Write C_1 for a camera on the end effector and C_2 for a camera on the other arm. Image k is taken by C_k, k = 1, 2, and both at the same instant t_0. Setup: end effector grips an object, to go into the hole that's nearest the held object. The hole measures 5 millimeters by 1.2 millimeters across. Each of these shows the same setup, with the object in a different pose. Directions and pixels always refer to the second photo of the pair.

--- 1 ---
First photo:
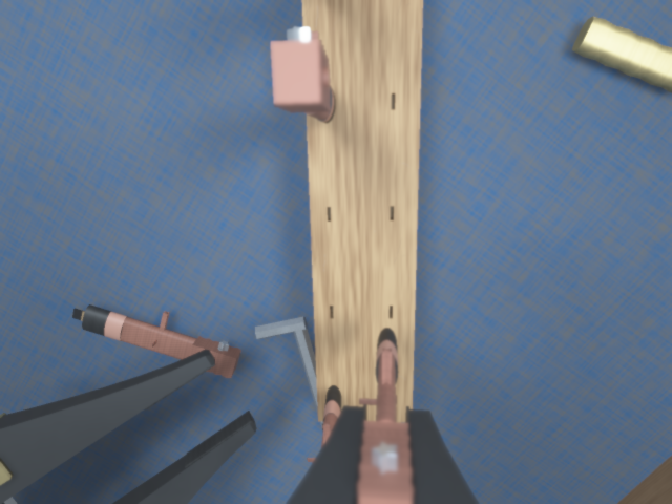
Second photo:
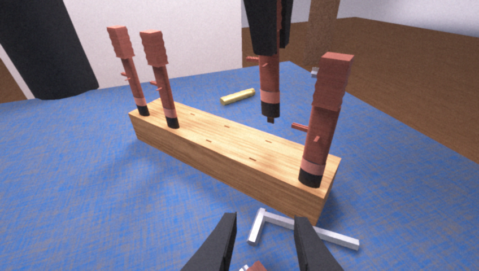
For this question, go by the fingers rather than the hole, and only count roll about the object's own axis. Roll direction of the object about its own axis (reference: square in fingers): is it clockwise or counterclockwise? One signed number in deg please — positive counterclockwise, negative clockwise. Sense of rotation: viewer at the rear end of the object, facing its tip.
0
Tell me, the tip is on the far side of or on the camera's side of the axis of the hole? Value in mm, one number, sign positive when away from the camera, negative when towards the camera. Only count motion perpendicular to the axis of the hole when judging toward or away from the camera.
-3
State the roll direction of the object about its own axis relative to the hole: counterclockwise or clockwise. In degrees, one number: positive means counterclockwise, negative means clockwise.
0
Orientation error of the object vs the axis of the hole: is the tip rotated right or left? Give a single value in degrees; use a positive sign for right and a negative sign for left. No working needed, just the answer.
4
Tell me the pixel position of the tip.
[270, 122]

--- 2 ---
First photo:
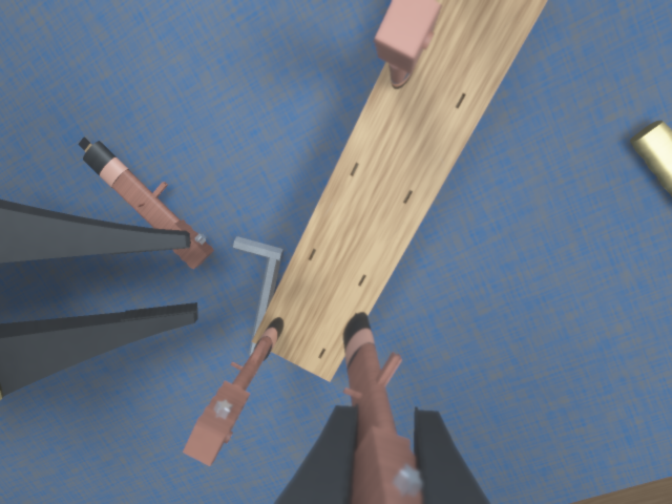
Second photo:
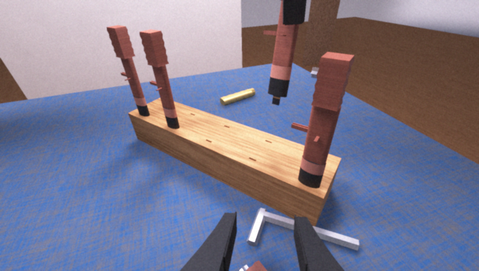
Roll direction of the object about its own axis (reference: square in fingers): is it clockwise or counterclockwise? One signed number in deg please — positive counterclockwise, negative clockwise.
-28
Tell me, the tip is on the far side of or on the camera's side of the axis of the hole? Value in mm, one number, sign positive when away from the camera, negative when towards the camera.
0
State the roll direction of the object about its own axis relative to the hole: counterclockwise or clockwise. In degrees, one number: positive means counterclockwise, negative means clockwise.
0
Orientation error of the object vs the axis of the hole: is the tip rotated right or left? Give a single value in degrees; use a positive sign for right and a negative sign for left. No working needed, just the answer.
-5
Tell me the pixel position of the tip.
[275, 104]

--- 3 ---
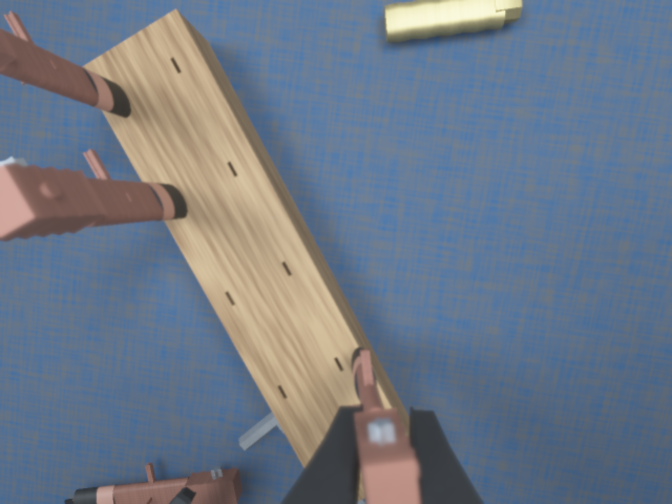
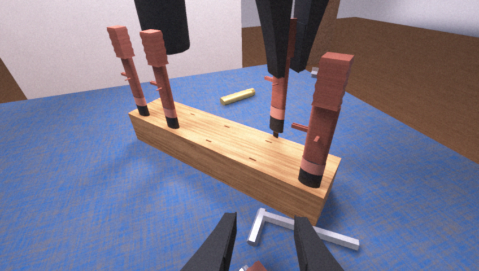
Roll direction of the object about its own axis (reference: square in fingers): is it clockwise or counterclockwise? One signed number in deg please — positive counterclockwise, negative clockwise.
7
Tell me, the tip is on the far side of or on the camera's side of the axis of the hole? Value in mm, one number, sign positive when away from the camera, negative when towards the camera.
5
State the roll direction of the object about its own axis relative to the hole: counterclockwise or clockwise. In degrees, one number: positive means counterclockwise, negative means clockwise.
-21
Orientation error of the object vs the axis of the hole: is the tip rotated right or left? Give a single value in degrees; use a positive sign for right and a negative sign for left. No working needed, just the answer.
0
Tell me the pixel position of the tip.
[275, 137]

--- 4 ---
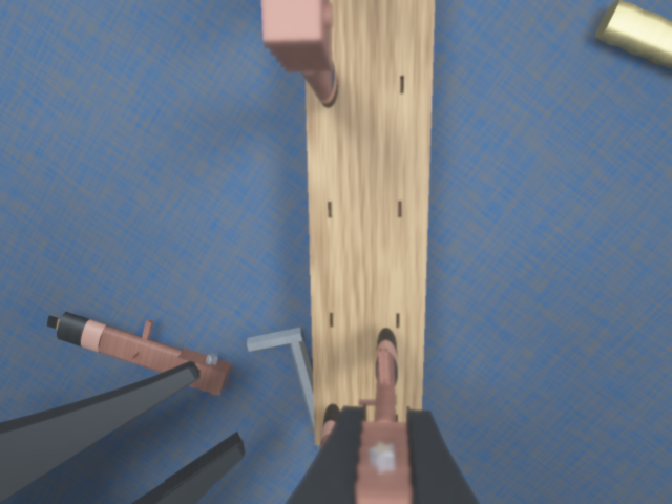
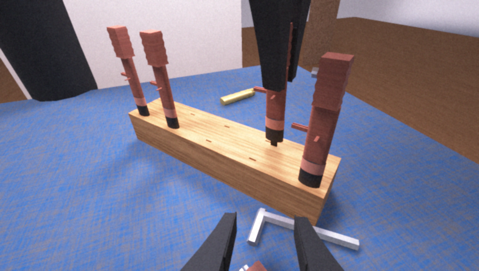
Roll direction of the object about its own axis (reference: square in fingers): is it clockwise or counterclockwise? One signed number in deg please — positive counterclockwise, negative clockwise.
3
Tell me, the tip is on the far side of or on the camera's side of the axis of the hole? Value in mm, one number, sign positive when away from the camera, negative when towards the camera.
-6
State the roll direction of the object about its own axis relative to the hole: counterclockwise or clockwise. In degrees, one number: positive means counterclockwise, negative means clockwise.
3
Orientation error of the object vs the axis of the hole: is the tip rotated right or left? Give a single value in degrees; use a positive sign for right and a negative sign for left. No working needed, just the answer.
2
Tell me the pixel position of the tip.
[273, 145]

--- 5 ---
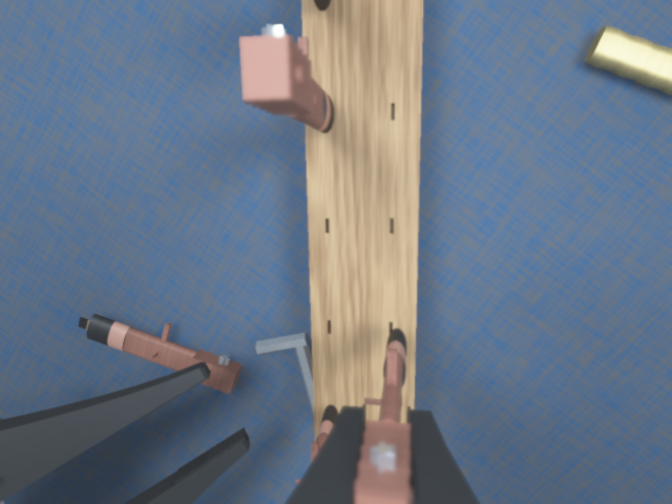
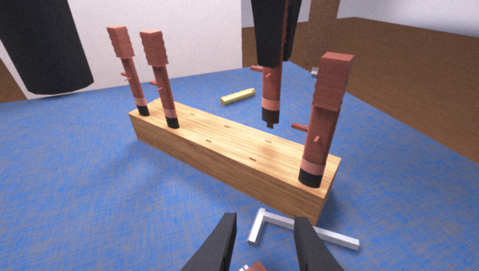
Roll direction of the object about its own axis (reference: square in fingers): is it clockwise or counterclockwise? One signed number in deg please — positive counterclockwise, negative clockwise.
0
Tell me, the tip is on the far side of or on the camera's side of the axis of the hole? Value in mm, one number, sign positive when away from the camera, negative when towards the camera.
2
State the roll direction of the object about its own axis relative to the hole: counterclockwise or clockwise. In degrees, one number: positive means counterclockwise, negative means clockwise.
0
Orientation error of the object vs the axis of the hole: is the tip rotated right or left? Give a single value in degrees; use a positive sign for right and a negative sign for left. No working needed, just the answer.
1
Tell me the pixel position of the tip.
[269, 127]
